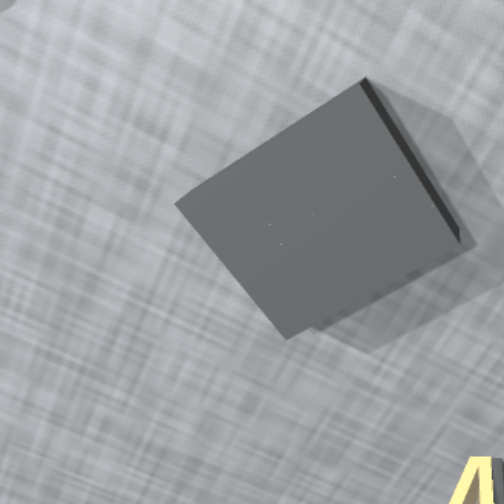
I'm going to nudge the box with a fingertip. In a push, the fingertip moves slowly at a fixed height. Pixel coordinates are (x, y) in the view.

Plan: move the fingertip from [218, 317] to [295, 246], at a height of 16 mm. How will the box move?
It slides along with almost no turn.
